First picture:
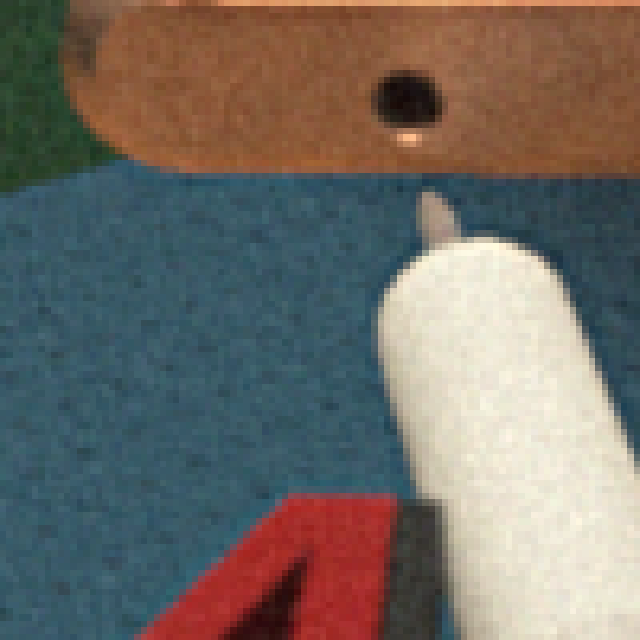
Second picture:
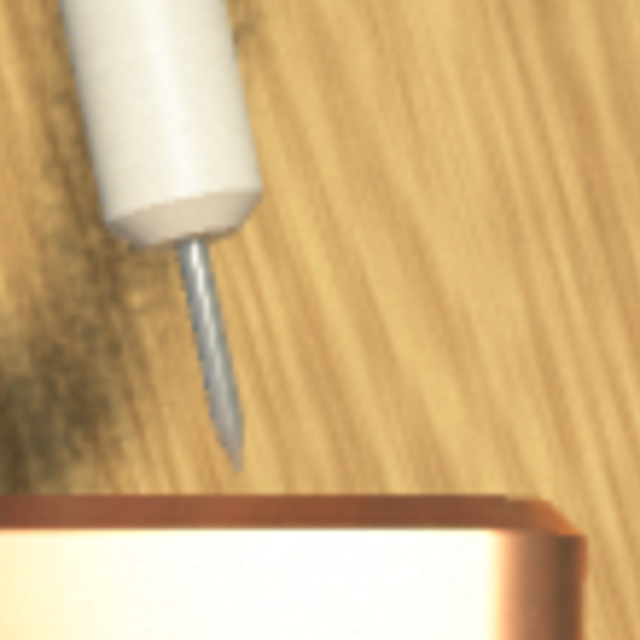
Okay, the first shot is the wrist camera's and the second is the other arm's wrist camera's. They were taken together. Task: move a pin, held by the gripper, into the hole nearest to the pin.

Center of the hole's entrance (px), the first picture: [407, 103]
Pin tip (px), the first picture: [426, 193]
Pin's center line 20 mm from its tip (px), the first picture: [482, 354]
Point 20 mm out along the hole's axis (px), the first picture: [383, 270]
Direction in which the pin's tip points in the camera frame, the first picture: [-0.19, -0.32, 0.93]
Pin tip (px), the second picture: [238, 472]
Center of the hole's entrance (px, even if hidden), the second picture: [258, 504]
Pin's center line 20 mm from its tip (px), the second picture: [175, 167]
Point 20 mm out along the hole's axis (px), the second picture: [258, 186]
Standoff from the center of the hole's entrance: 2.4 mm
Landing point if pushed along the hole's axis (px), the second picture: [238, 510]
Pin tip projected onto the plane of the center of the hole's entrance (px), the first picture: [429, 174]

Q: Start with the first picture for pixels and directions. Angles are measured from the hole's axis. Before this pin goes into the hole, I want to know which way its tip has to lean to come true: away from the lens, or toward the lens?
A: Toward the lens

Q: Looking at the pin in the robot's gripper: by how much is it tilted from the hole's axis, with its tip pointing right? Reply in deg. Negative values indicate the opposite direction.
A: -11

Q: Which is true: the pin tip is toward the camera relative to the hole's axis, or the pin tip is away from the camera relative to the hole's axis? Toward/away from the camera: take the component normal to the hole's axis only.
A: Away

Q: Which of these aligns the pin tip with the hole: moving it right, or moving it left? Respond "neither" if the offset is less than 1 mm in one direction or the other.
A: Left

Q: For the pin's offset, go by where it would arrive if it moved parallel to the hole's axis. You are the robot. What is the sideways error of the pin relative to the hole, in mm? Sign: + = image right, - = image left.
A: +1.8 mm
